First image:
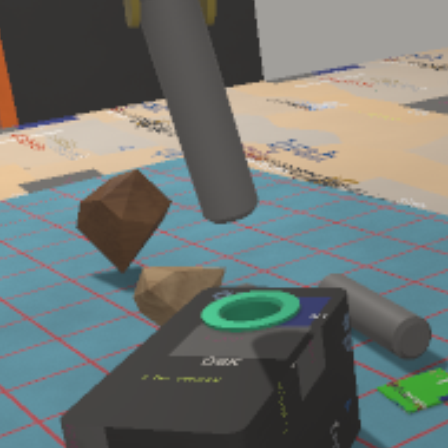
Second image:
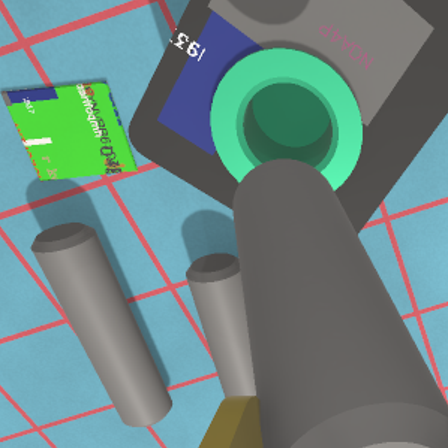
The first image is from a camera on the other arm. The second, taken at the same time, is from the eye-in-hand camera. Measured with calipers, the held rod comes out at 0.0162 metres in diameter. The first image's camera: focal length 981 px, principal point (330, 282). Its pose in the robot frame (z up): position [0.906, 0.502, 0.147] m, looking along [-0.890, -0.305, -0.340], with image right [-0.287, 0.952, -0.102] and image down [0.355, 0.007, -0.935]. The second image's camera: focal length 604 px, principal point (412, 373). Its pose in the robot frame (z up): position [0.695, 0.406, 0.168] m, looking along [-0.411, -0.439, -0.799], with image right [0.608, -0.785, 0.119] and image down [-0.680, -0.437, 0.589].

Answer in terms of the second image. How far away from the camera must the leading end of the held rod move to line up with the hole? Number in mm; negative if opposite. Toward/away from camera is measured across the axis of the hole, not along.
-4.3
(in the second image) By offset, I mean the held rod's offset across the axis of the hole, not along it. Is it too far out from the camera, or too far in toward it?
Too far out from the camera, 4.3 mm.
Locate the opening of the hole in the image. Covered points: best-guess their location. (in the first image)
(250, 308)
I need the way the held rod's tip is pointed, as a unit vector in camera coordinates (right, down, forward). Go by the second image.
[-0.28, -0.57, 0.78]
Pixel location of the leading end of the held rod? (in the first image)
(233, 215)
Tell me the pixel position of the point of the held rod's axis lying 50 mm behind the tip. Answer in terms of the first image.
(178, 40)
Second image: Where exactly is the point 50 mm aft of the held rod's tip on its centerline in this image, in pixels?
(344, 391)
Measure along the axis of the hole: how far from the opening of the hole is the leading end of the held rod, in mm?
27.0 mm
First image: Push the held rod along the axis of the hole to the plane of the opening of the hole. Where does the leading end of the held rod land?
(245, 303)
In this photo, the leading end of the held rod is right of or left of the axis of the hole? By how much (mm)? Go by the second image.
Right, 1.4 mm
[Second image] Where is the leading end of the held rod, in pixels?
(284, 206)
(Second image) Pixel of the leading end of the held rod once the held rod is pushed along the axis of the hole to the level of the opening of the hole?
(291, 156)
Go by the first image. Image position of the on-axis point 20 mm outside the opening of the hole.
(241, 242)
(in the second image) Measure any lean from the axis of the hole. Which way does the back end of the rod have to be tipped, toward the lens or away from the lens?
Away from the lens
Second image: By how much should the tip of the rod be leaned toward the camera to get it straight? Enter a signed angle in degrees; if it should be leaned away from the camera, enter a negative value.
3°
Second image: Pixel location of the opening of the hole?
(288, 131)
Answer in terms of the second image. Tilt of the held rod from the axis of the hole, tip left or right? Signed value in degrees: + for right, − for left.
-9
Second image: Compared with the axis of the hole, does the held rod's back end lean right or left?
Right
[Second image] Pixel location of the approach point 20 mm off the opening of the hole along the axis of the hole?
(282, 164)
